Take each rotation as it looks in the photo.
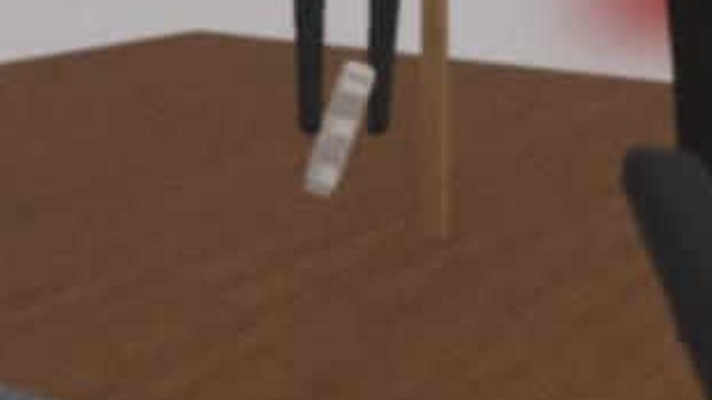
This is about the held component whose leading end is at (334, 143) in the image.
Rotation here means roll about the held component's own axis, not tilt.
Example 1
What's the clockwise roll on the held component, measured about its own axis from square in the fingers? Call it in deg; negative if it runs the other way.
20
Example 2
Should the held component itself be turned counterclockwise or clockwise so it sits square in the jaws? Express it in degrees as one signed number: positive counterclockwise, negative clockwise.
20
